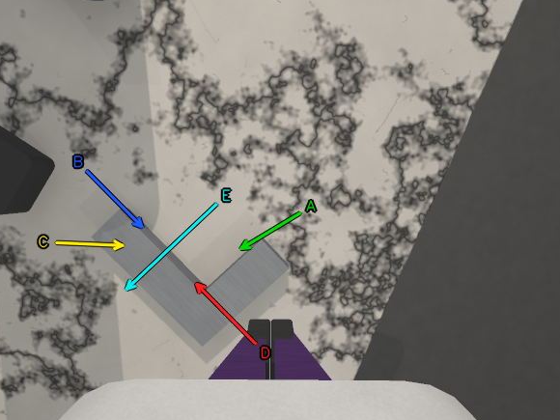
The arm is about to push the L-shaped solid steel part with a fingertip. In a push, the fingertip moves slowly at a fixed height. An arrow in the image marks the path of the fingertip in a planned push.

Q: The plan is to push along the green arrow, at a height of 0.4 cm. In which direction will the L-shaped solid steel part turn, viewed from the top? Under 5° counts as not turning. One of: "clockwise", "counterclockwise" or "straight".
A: straight
